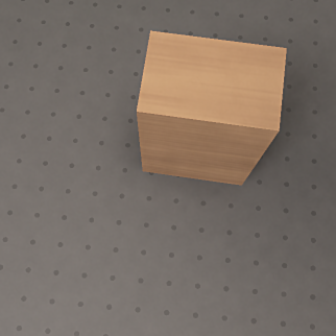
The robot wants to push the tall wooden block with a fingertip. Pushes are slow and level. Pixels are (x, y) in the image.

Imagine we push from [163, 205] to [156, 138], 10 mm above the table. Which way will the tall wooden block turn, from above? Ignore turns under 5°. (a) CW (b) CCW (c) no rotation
a
